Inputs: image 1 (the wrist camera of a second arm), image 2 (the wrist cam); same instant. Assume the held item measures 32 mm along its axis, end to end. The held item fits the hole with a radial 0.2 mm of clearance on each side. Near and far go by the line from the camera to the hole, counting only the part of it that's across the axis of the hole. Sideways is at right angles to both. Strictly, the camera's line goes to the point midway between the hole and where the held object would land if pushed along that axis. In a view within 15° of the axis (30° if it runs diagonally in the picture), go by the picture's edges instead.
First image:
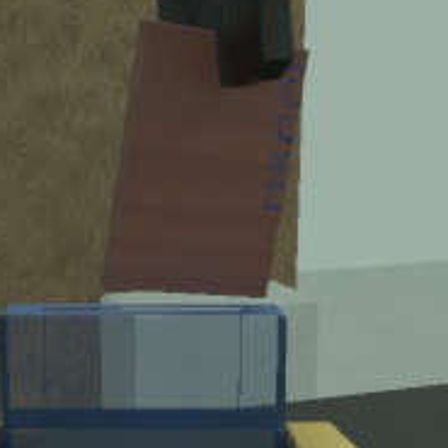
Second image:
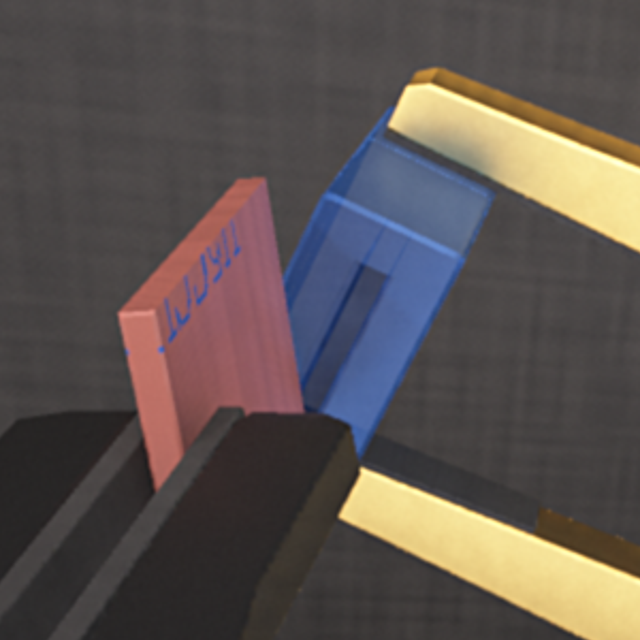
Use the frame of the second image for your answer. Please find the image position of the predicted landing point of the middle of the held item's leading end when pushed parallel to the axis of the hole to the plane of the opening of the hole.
[280, 305]

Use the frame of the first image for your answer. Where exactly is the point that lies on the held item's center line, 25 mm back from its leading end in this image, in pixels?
[218, 93]

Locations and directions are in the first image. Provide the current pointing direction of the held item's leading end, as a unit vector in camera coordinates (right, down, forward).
[-0.15, 0.96, 0.25]

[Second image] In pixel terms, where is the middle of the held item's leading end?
[275, 312]

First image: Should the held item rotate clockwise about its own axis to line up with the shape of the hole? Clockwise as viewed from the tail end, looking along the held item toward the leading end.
yes

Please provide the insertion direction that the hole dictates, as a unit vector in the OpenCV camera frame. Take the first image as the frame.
[0.00, 0.98, 0.20]

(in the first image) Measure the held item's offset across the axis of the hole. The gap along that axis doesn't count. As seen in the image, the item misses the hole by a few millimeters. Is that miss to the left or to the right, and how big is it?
To the right, 5.4 mm

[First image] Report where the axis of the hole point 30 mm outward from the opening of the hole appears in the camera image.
[142, 58]

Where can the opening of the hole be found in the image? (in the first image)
[142, 309]

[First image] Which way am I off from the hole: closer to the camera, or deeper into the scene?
Deeper into the scene.

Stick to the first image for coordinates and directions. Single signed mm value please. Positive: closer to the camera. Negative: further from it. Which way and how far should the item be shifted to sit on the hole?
5.7

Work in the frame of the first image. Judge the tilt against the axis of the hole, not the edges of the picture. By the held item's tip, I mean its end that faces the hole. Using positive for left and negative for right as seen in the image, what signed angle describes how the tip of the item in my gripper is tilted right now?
9°

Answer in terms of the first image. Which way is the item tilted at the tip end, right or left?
Left

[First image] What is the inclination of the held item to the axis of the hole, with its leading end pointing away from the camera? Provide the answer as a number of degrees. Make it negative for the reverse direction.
3

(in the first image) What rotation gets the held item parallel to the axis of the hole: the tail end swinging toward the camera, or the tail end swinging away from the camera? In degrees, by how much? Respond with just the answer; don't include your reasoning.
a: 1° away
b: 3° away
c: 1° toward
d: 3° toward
b

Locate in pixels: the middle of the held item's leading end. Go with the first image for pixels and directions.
[185, 292]

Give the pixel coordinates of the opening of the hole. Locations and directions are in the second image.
[318, 380]

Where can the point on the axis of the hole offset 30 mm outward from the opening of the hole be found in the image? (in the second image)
[194, 592]

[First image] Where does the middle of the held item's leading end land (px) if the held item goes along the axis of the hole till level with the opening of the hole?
[185, 303]

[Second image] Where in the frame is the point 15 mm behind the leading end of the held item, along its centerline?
[233, 381]

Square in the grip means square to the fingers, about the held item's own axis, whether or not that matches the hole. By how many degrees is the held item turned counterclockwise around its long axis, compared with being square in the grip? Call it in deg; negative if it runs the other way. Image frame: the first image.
1

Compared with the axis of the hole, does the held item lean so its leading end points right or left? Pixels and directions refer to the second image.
left

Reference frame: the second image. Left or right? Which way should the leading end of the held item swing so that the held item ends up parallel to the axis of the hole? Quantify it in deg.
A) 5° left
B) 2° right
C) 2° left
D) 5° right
B
